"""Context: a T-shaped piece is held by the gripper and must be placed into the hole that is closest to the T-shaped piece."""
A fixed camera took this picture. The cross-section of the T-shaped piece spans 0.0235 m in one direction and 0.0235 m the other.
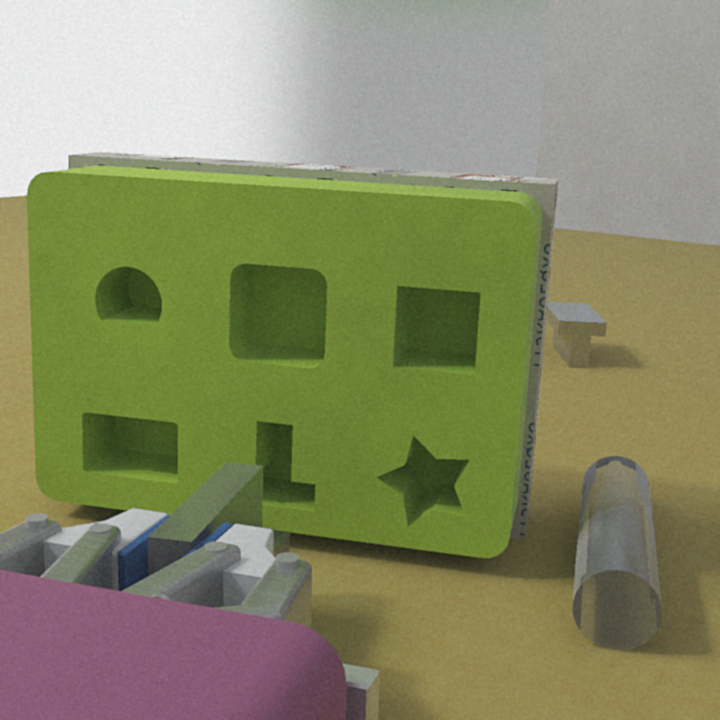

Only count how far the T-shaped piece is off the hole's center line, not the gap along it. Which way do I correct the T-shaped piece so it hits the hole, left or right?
left

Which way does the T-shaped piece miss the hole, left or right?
right

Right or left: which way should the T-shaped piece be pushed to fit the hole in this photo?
It should be pushed to the left.
